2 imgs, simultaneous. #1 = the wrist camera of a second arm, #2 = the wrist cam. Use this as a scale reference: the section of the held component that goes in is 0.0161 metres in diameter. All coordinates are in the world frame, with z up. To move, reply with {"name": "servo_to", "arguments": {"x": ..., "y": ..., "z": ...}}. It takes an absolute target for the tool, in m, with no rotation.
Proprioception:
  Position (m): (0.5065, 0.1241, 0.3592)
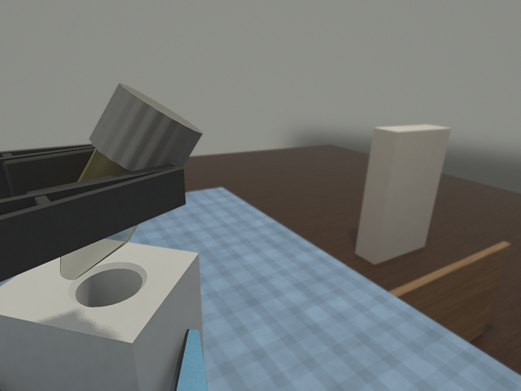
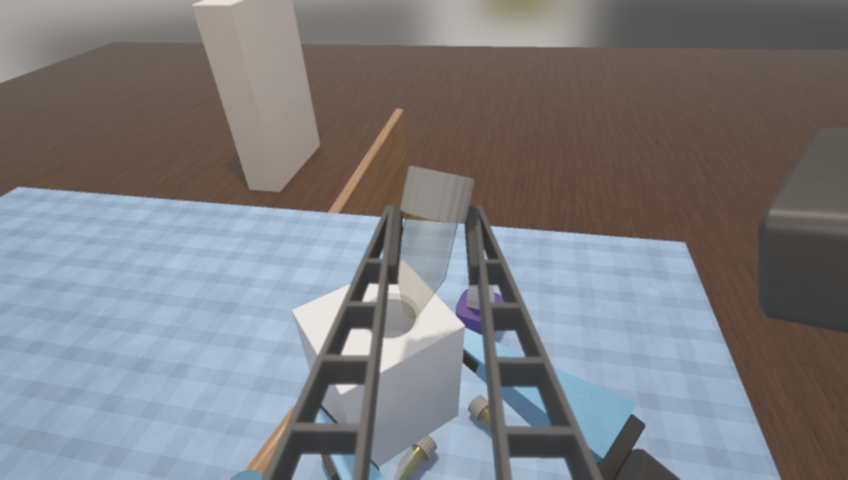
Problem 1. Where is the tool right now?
(0.5065, 0.1241, 0.3592)
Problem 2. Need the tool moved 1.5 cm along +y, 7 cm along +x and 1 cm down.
{"name": "servo_to", "arguments": {"x": 0.5765, "y": 0.1391, "z": 0.3492}}
